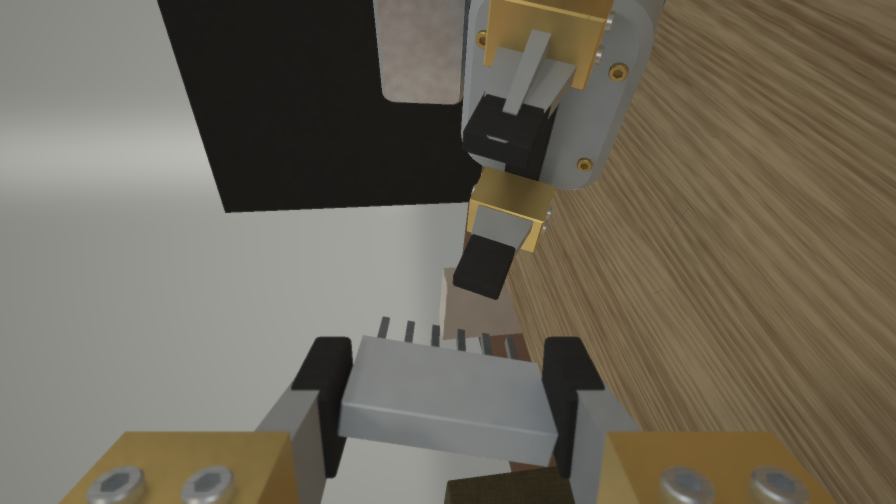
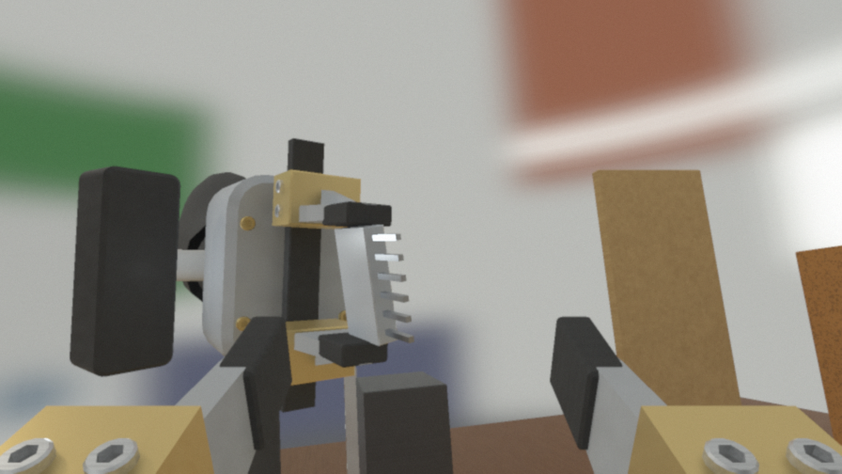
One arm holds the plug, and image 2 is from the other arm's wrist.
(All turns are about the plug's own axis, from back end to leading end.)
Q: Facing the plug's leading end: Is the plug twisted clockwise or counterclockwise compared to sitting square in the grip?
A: counterclockwise
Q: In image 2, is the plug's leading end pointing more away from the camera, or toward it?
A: toward
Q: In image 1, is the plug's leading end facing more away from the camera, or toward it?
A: away
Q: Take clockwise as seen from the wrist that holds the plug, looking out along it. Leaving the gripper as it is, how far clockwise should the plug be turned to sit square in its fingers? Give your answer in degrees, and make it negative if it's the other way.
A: -11
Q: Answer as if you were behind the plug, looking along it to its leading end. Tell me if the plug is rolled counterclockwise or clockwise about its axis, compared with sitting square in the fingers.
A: clockwise
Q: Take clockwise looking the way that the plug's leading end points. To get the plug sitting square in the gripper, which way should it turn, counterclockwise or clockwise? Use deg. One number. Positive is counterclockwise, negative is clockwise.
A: +11
